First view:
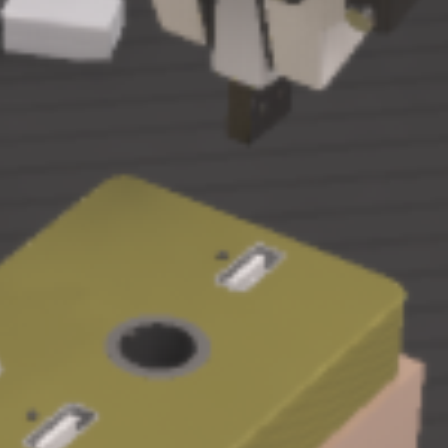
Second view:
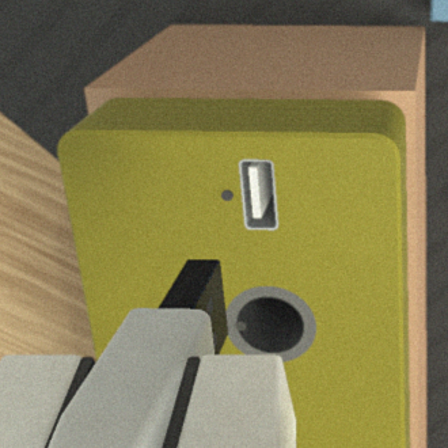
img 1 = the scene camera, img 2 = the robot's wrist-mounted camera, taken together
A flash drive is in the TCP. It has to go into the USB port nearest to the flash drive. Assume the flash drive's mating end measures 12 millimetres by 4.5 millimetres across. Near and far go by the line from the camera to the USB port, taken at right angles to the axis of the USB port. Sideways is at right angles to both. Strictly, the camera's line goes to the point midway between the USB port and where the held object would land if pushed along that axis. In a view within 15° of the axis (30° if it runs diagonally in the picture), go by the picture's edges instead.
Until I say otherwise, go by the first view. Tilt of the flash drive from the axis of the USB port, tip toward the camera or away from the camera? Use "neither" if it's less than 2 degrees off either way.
neither

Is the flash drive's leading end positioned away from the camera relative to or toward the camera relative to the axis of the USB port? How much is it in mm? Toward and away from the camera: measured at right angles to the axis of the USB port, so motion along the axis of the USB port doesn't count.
Toward, 0.3 mm
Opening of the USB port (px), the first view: [250, 268]
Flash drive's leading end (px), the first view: [258, 125]
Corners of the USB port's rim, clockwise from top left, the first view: [215, 280], [258, 244], [284, 255], [241, 291]
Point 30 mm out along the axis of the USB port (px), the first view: [258, 114]
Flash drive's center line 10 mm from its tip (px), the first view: [261, 72]
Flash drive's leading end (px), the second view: [208, 296]
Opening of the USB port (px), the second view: [259, 195]
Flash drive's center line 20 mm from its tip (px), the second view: [151, 408]
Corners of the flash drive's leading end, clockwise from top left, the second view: [186, 258], [220, 258], [229, 334], [196, 333]
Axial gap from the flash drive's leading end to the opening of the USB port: 28.2 mm
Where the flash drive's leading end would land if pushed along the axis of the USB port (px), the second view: [260, 196]
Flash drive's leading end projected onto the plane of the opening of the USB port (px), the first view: [250, 269]
